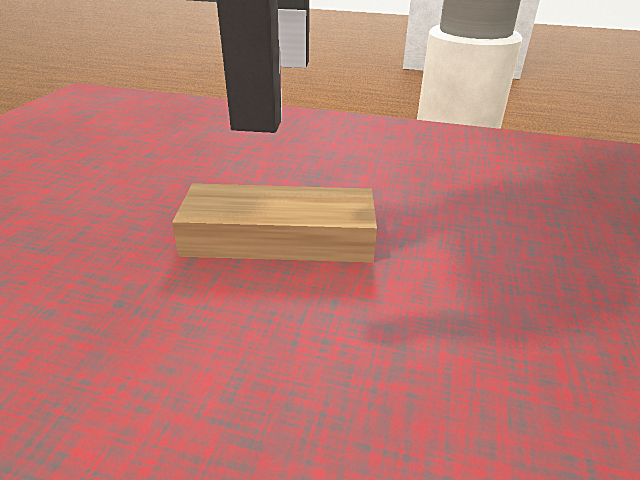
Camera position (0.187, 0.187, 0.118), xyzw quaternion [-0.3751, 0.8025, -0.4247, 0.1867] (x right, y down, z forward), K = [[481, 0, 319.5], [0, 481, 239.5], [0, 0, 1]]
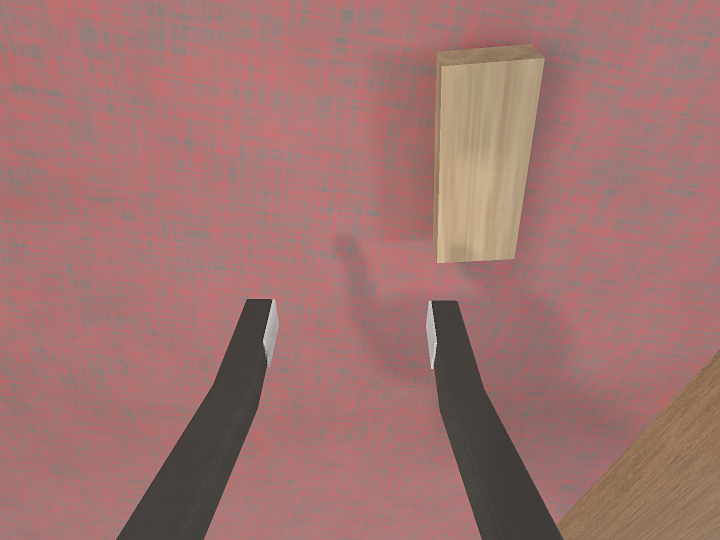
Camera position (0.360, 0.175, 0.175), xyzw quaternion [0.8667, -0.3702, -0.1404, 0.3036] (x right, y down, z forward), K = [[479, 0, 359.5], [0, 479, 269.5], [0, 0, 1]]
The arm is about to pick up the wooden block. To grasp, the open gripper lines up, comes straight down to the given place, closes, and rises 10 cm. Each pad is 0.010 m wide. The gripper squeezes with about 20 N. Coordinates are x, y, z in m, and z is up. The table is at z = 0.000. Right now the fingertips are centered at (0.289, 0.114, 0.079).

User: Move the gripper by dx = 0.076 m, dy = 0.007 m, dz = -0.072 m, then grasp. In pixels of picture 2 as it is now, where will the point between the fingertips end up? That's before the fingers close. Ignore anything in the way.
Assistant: (507, 18)

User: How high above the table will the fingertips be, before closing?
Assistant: 0.007 m

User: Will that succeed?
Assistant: No

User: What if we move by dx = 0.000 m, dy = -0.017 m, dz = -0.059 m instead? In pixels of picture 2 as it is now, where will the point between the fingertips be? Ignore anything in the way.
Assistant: (389, 230)

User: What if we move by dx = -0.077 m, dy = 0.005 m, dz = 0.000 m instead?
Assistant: (191, 418)

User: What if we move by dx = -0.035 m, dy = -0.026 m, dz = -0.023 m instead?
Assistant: (341, 351)

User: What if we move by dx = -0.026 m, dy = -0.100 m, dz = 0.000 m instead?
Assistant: (494, 474)
